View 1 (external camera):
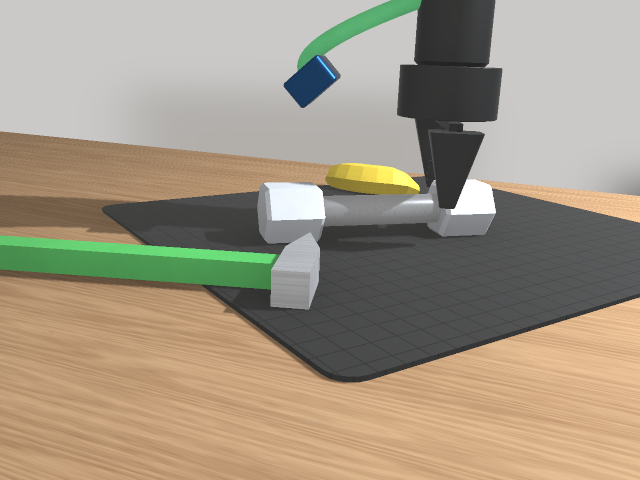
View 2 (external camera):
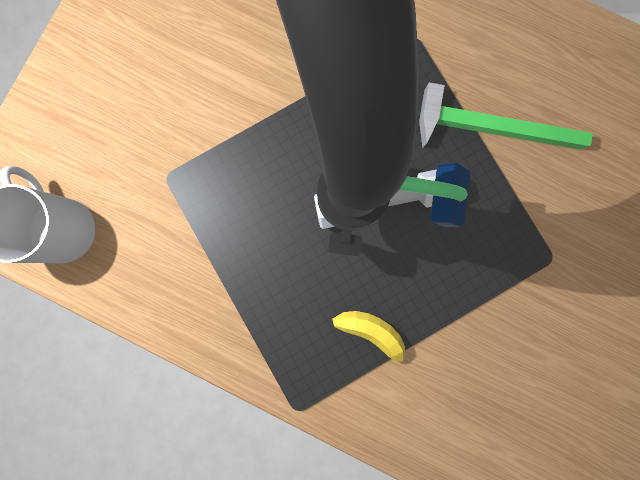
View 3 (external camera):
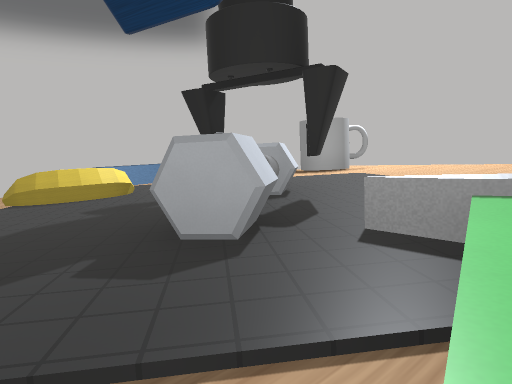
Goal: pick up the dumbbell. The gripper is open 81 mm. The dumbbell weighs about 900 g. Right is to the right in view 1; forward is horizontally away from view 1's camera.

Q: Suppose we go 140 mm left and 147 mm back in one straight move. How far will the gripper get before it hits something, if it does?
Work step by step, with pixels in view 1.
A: Path of the gripper's tip: (439, 196) to (251, 238)
Height above the table: 30 mm to 30 mm
After 61 mm, a finger hits the dumbbell at (397, 196).
Answer: About 61 mm
